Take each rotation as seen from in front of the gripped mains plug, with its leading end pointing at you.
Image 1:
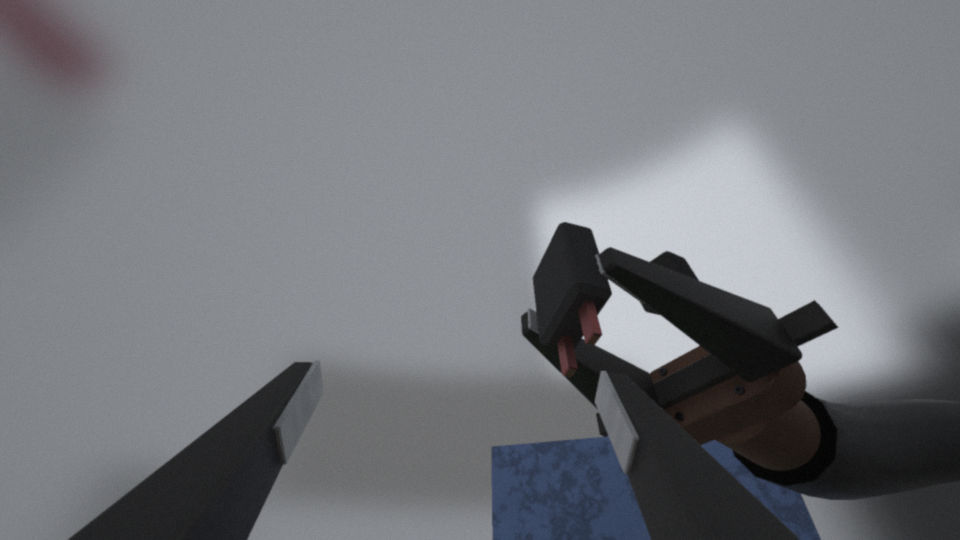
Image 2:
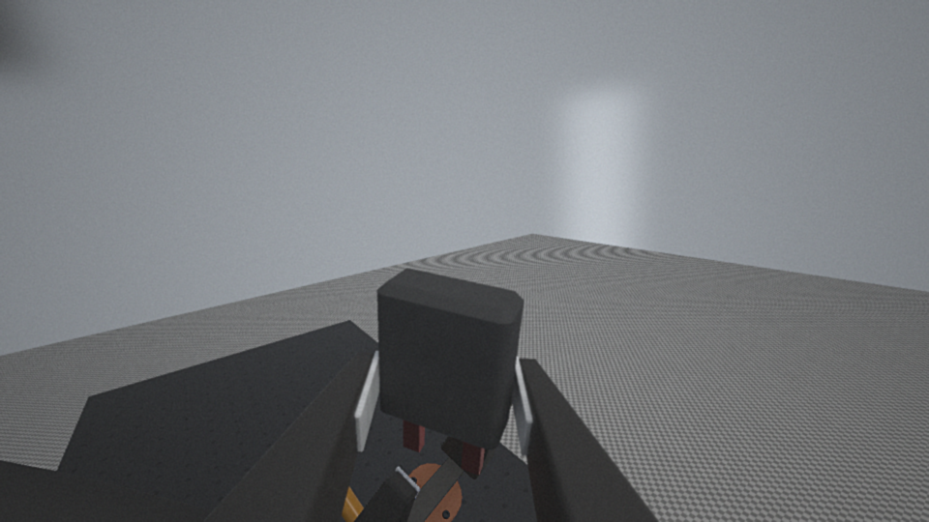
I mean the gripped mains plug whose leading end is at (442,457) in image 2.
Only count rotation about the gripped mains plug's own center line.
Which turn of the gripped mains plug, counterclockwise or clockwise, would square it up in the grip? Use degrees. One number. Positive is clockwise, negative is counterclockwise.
+22
